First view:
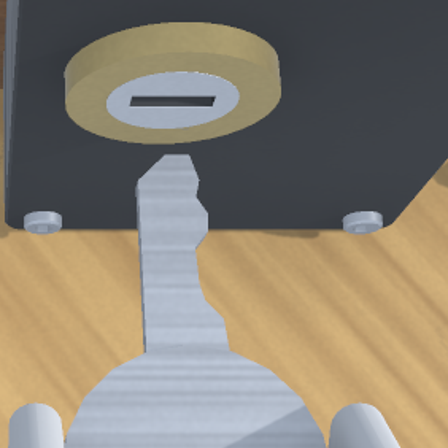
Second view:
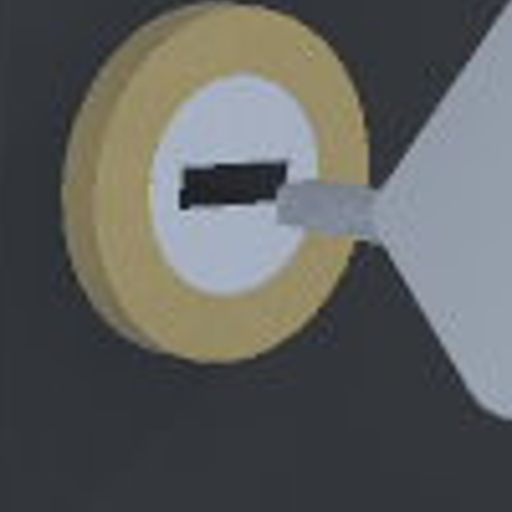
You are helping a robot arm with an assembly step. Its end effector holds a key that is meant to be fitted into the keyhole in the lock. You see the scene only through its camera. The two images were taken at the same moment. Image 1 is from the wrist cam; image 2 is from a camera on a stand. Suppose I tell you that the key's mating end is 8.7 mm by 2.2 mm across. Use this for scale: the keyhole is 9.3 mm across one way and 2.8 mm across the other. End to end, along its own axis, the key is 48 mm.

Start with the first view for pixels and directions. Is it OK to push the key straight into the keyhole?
Yes. It's lined up and straight, so slide it straight in.
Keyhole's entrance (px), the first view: [172, 101]
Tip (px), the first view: [175, 158]
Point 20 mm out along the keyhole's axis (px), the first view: [182, 272]
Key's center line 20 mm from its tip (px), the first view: [186, 335]
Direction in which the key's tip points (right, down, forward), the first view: [0.00, -0.93, 0.37]
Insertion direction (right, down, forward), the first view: [0.00, -0.93, 0.37]
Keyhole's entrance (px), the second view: [234, 184]
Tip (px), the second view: [298, 197]
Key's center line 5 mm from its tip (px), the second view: [346, 206]
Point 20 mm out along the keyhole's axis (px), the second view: [425, 220]
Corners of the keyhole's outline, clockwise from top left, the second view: [181, 167], [288, 159], [286, 201], [179, 209]
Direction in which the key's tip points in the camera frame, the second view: [-0.68, 0.03, 0.74]
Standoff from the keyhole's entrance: 7 mm
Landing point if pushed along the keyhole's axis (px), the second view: [234, 185]
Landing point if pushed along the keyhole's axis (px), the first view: [172, 101]
